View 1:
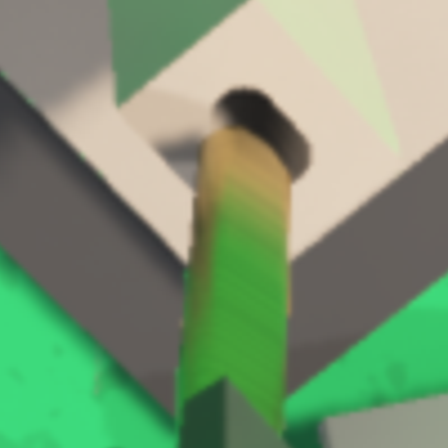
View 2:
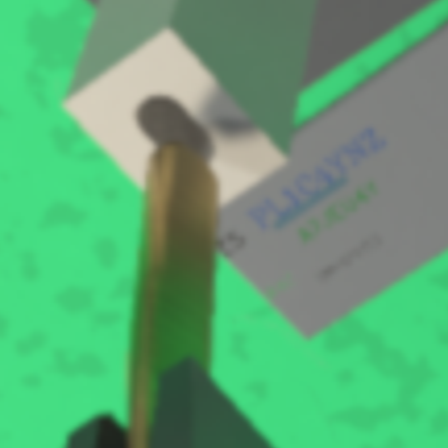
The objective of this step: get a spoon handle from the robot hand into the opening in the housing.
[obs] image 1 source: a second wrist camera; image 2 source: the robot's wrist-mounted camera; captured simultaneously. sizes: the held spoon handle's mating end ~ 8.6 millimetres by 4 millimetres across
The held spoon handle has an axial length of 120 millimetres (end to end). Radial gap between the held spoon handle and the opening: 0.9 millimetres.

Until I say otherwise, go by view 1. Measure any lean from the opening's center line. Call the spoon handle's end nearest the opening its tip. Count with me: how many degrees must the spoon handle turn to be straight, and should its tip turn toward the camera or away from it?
3 degrees, away from the camera.
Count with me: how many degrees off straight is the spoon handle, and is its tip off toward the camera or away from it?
3 degrees, toward the camera.
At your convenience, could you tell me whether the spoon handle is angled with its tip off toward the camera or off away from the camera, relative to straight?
Toward
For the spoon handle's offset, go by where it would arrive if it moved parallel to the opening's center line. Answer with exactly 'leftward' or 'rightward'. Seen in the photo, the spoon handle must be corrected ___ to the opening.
rightward
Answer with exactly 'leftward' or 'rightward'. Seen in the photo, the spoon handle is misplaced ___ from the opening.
leftward
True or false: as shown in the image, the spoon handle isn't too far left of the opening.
False
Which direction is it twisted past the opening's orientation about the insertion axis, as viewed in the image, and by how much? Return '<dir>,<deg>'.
counterclockwise,13
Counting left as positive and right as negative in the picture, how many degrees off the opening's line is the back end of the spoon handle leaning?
6°
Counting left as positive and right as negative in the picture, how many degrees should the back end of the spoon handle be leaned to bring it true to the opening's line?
-6°
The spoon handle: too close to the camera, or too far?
Too close
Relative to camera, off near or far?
Near
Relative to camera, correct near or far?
Far
